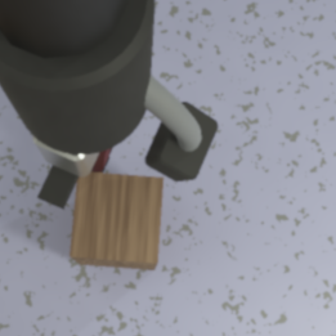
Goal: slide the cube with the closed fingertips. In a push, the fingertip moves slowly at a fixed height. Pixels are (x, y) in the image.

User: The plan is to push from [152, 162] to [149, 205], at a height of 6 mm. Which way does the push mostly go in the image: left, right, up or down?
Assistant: down

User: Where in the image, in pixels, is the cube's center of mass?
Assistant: [118, 224]

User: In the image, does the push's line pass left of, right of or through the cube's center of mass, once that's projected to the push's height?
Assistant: Right of it

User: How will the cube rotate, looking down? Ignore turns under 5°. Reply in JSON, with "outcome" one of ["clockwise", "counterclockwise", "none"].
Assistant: {"outcome": "clockwise"}
